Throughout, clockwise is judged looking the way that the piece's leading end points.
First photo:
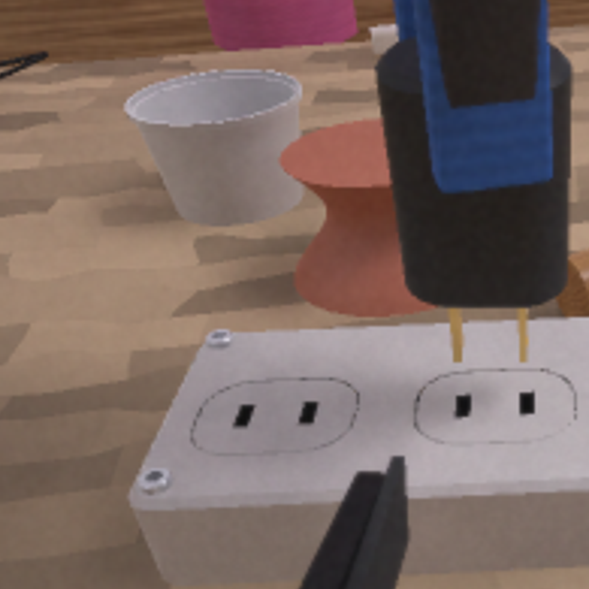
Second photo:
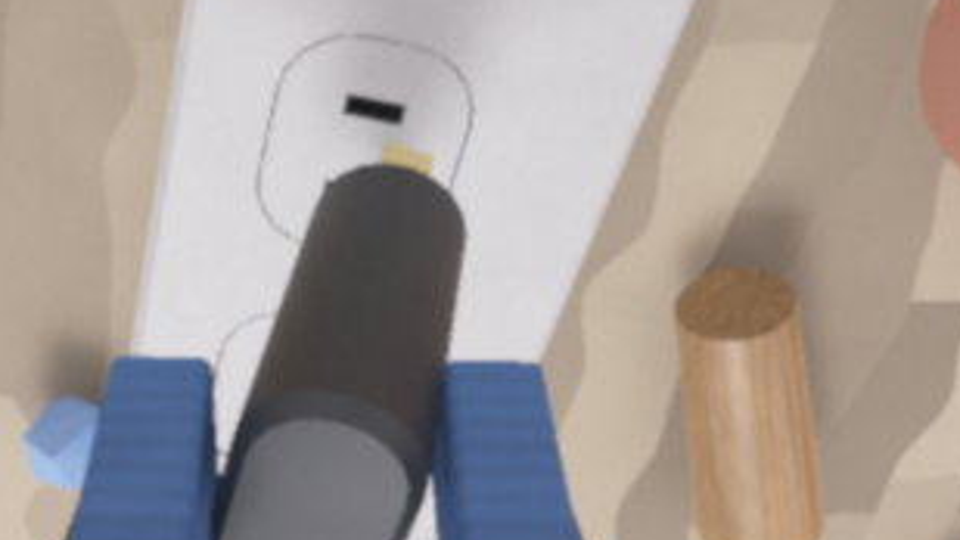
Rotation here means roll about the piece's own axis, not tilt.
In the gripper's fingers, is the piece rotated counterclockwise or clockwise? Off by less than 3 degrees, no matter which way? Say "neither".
clockwise

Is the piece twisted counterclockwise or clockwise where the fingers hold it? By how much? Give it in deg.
14 degrees clockwise
